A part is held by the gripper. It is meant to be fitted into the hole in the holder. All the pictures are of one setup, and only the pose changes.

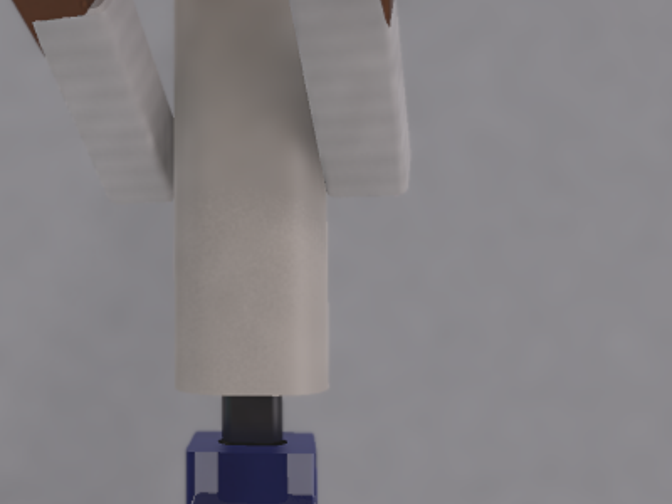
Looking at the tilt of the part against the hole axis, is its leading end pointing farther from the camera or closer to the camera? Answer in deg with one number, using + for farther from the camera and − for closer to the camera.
0
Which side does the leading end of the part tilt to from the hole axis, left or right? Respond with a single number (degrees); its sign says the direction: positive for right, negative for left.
0
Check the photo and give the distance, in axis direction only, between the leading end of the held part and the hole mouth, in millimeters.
0 mm

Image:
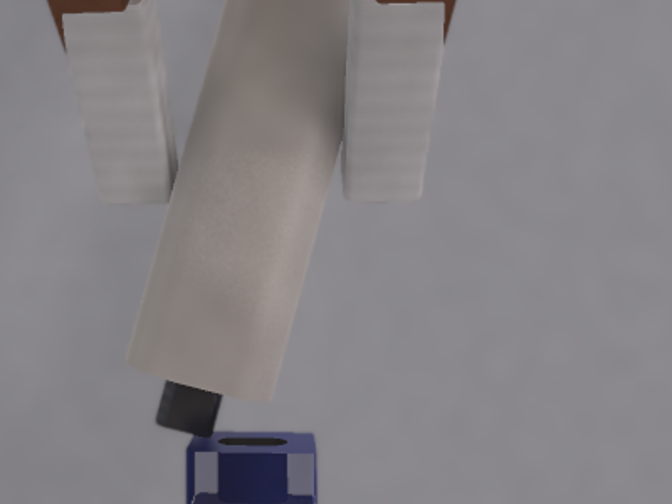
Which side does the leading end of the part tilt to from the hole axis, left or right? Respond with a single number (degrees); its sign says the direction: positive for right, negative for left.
-16
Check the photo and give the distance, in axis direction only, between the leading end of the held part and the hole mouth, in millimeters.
1 mm

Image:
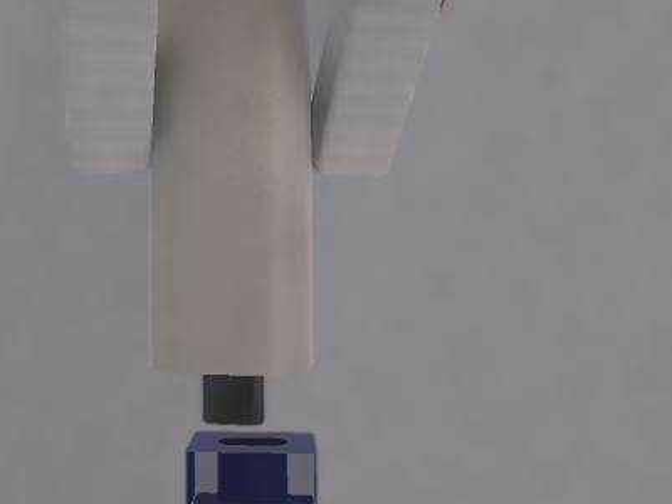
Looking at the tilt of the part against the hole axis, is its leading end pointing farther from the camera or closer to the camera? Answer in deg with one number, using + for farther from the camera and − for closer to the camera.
0
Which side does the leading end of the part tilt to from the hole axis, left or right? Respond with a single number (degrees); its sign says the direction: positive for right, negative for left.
0
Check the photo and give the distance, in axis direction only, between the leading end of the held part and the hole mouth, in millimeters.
3 mm

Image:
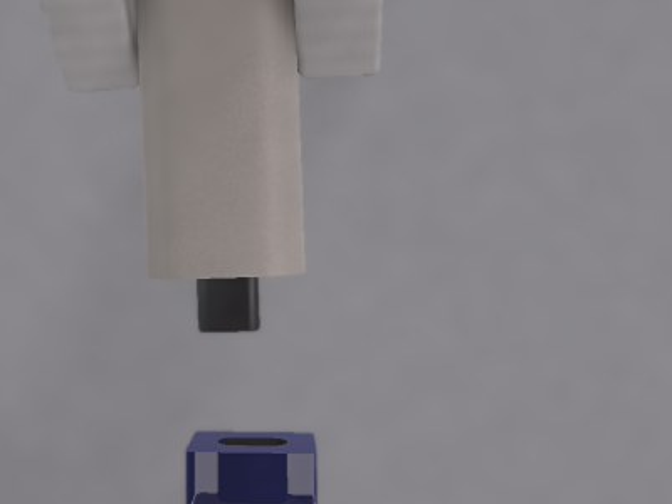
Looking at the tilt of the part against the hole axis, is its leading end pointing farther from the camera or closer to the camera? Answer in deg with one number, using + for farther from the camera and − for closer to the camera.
+2
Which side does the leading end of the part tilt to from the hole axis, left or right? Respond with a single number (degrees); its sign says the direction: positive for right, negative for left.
+2
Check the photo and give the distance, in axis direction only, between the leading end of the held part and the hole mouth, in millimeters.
14 mm

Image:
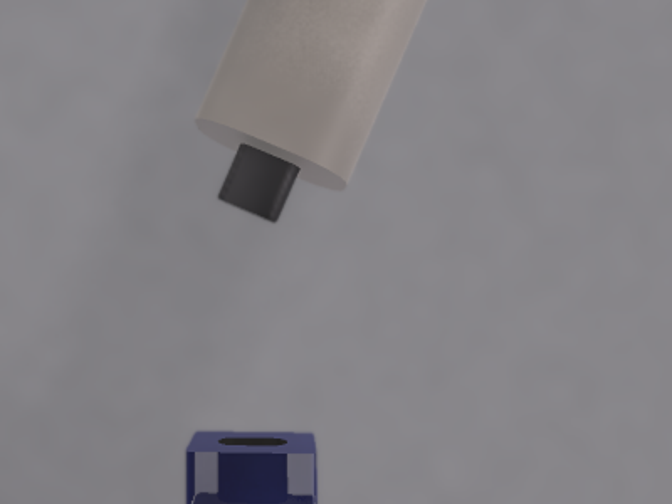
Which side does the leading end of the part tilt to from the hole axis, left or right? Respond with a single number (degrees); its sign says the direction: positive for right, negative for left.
-24
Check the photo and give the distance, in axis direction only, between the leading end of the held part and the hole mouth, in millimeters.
28 mm

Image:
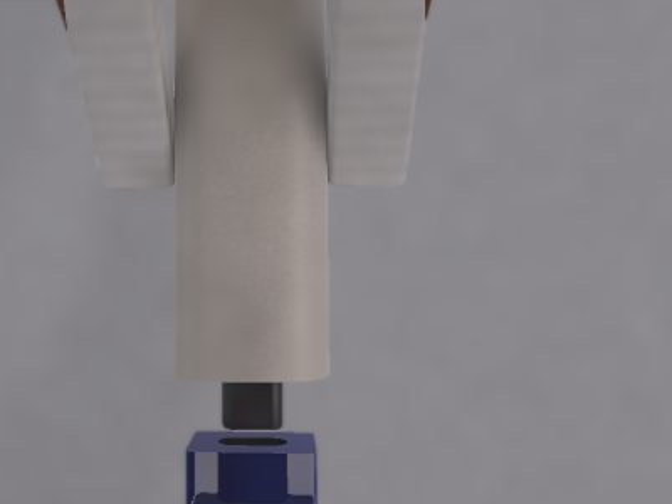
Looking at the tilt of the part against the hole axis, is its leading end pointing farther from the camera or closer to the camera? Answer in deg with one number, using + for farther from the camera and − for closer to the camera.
0
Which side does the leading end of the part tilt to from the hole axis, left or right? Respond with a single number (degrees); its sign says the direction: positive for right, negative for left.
0
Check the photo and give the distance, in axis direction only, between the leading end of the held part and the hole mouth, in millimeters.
2 mm

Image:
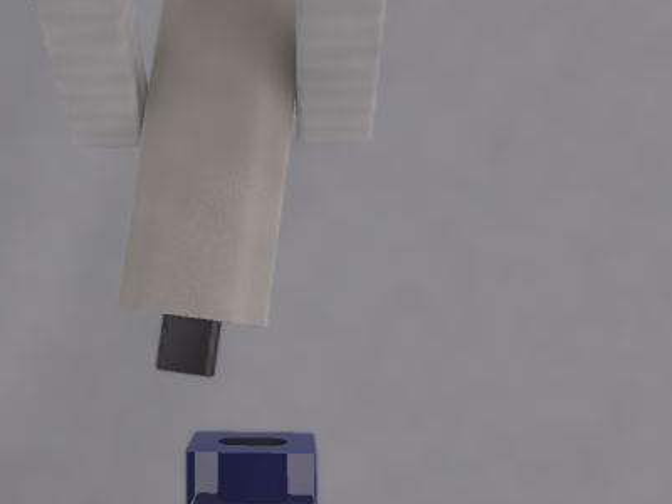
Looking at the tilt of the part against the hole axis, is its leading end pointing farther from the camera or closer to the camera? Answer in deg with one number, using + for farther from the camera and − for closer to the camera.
-5
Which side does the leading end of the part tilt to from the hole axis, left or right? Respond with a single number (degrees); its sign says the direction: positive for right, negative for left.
-8
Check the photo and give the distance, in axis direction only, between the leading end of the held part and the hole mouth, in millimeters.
8 mm
